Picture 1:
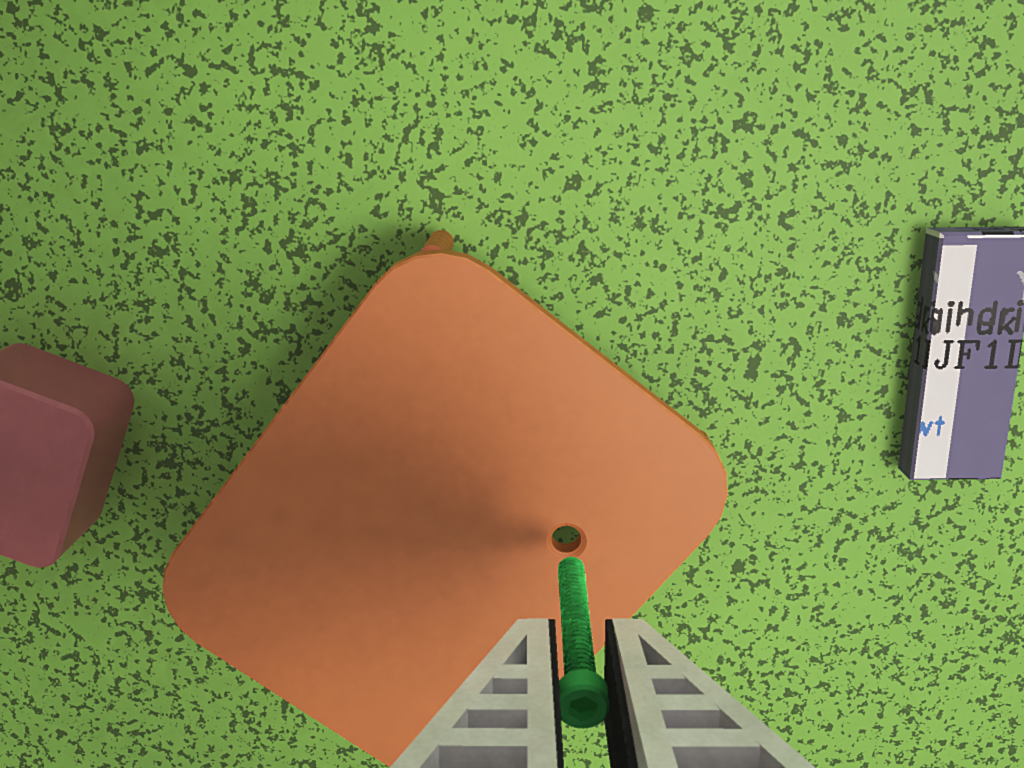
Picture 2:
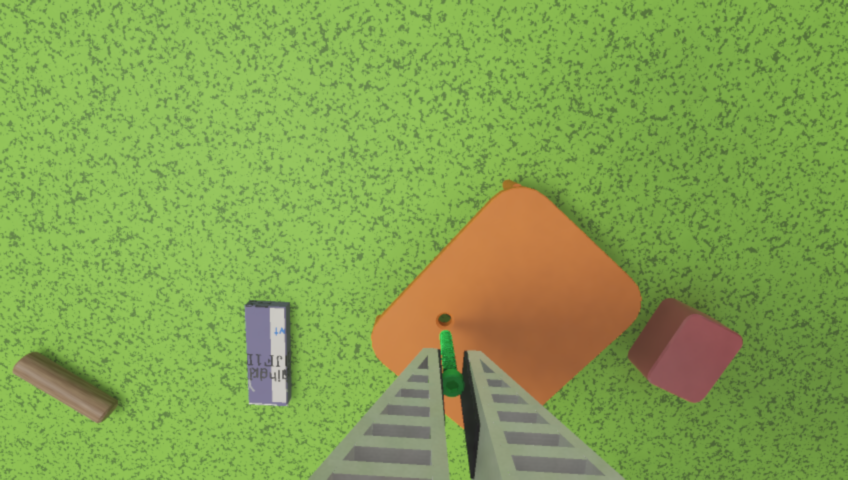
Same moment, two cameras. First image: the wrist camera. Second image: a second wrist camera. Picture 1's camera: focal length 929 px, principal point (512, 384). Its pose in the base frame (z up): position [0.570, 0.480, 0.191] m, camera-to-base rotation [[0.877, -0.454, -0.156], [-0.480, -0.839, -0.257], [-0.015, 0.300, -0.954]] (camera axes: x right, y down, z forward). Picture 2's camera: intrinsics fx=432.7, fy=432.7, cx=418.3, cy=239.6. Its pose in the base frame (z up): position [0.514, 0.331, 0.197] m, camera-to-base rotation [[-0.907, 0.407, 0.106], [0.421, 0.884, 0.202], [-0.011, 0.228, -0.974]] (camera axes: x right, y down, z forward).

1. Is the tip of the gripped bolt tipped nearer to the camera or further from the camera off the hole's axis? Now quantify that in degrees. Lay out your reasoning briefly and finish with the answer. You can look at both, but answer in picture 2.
If it were straight, the gripped bolt would be seen about 26° from end-on
It's seen about 24° from end-on
Its rear end leans 26 - 24 = 2° nearer to the camera, so its tip points further from the camera
Answer: Further, 2°
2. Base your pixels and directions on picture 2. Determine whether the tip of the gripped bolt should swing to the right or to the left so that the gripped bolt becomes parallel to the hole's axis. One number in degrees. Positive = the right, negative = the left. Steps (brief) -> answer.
Tip at (445, 335)
30 mm back along its center line: (450, 372)
If it were straight, that would be at (450, 375)
The difference has a component of 0.7 px to the right
At about 3.07 px/mm, that's 0.7 / 3.07 = 0.2 mm
Its rear end leans asin(0.2 / 30) = 0° that way
Answer: 0
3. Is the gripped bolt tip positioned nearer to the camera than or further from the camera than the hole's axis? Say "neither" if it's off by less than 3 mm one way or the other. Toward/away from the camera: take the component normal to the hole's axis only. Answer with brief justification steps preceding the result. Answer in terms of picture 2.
Picture 2: tip at (445, 335), hole at (445, 320)
Picture 1: tip at (571, 567), hole at (566, 541)
Let g be the gap along the axis, d the offset away from picture 2's camera, and s the offset to the right in picture 2
s ≈ -0.5 mm
In picture 2 it looks 5.5 mm out along the axis: 0.4 g + 0.91 d = 5.5
In picture 1 it looks 4.7 mm out along the axis: 0.46 g - 0.89 d + 0.08 s = 4.7
Solving: g = 11.9 mm, d = 0.8 mm
Answer: neither
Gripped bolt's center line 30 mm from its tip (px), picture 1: (579, 670)
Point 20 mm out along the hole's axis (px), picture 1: (571, 594)
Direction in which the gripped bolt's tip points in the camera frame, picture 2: [0.01, -0.19, 0.98]
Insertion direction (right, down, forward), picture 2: [0.01, -0.23, 0.97]
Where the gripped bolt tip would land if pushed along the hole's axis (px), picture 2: (444, 322)
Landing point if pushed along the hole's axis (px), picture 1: (568, 537)
